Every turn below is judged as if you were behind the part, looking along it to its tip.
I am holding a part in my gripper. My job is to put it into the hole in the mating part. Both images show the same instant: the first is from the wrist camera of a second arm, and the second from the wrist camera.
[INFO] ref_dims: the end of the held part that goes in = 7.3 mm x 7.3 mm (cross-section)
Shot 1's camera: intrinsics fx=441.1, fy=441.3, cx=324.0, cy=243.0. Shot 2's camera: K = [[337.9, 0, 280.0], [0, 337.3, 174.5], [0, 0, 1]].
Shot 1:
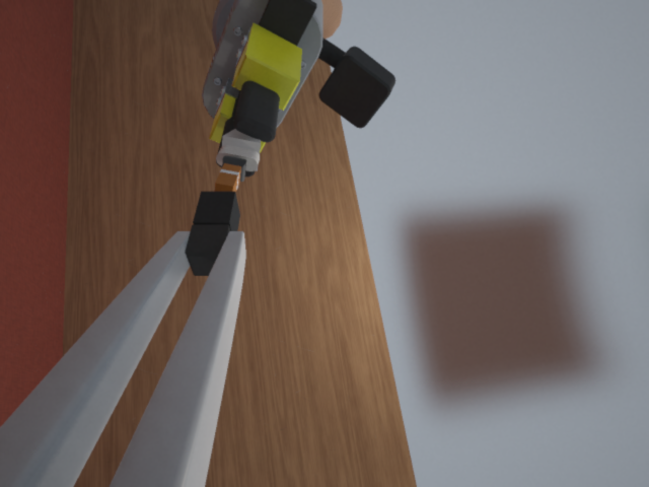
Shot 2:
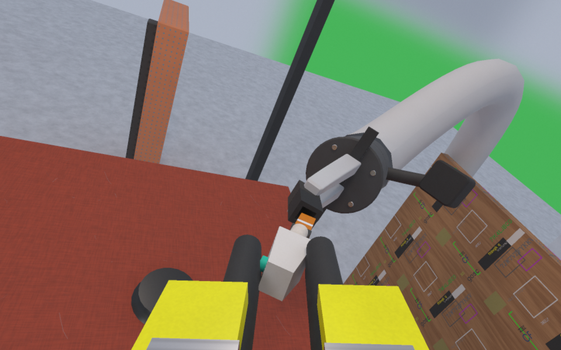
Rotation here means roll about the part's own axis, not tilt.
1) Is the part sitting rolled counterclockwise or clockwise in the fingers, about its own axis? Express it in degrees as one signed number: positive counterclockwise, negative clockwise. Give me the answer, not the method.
-18.7

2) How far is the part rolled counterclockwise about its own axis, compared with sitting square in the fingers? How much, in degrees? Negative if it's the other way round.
-18.7
